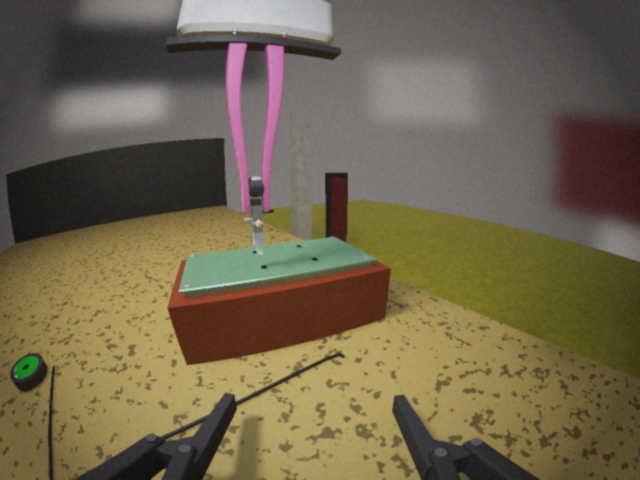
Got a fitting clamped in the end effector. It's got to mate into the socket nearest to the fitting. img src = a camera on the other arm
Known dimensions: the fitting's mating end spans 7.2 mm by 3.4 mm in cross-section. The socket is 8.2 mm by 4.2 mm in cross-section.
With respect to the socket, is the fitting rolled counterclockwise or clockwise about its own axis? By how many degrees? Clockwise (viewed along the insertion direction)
Can't tell exactly from this view: somewhere between 41° clockwise and 6° counterclockwise. I'd look again from closer, or from another side.
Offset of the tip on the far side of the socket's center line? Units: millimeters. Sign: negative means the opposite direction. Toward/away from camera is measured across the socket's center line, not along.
+1
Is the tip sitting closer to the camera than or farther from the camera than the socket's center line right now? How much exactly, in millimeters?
farther, 1 mm
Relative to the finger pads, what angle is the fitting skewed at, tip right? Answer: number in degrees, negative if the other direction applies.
+1
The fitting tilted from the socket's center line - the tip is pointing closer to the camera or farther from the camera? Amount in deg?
farther, 2°
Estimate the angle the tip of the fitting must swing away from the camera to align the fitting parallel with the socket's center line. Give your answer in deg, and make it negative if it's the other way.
-2
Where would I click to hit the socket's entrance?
[264, 267]
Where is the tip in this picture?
[259, 253]
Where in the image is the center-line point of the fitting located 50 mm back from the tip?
[254, 183]
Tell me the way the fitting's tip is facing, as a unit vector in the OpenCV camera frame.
[0.00, 0.95, 0.31]
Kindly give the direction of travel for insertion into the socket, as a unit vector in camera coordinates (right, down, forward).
[0.01, 0.96, 0.27]
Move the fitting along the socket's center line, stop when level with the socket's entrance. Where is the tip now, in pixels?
[260, 266]
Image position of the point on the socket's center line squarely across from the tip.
[262, 253]
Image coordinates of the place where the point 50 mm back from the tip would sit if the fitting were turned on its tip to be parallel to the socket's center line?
[255, 183]
